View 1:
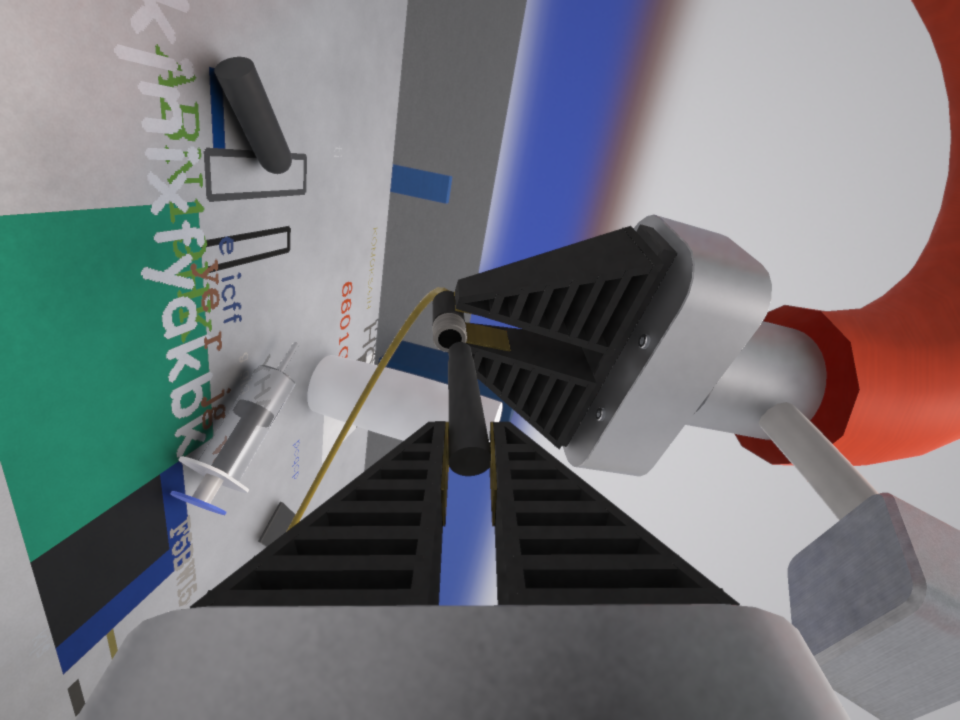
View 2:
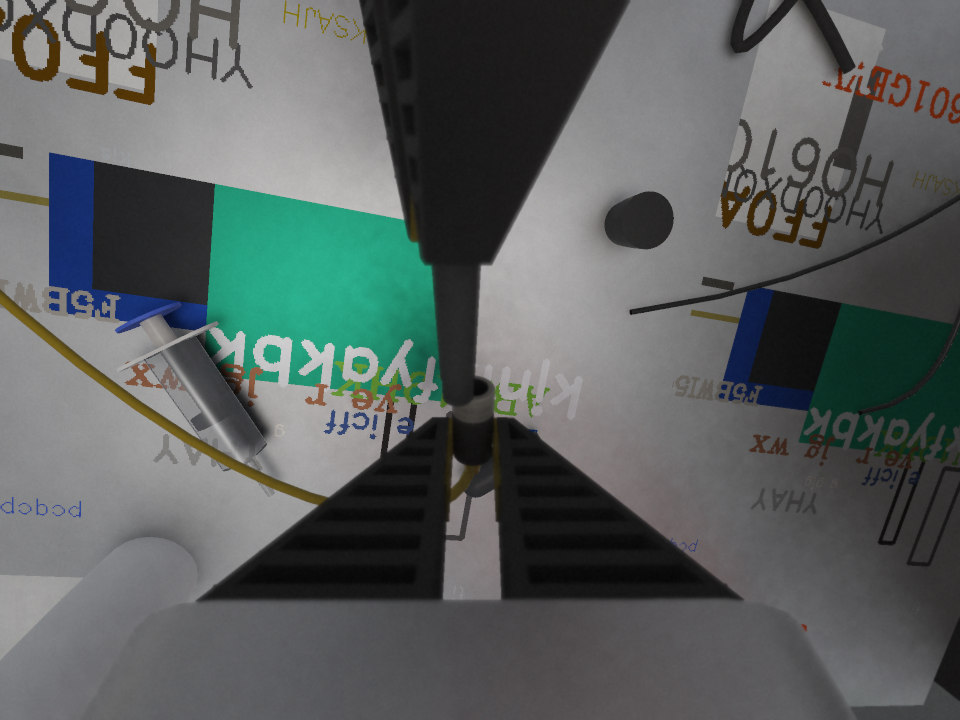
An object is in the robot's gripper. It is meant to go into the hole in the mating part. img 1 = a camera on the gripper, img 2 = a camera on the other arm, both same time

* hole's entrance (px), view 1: (449, 339)
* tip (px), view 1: (459, 350)
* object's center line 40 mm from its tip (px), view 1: (468, 438)
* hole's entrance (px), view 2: (473, 387)
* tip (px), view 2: (457, 397)
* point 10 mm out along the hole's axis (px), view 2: (473, 354)
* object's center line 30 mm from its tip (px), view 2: (456, 286)
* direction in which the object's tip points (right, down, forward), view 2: [-0.02, 0.84, 0.55]
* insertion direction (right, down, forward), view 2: [-0.02, 0.84, 0.55]
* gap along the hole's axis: 0.2 mm
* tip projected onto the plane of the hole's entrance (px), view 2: (457, 397)
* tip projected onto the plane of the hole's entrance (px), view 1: (459, 350)
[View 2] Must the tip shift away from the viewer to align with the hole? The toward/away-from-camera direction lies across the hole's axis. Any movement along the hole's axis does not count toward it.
yes
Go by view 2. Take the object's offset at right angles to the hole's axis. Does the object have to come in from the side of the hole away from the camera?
No
